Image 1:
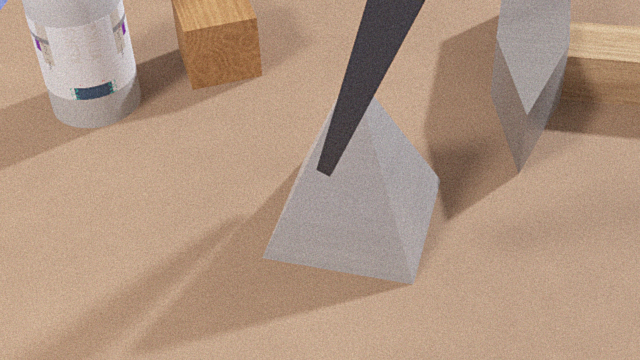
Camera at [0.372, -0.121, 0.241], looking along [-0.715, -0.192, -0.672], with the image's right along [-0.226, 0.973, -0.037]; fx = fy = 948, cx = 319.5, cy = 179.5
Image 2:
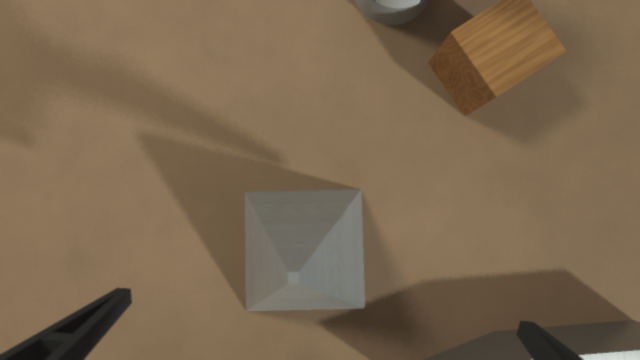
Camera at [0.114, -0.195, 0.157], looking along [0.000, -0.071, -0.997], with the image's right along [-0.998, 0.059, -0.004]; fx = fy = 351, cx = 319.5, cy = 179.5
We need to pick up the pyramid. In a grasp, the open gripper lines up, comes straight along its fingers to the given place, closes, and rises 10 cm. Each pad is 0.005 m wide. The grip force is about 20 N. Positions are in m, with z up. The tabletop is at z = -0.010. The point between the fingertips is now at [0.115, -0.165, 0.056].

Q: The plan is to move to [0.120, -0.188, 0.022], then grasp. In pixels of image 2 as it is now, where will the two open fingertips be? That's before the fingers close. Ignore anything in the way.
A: [164, 214] and [449, 237]

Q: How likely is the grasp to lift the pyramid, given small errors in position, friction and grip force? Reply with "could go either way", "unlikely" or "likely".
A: could go either way

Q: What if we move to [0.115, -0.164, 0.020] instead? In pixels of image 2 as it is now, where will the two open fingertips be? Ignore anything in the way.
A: [182, 275] and [465, 298]

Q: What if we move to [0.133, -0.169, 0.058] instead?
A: [63, 288] and [454, 320]

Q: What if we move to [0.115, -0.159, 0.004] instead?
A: [197, 278] and [451, 299]
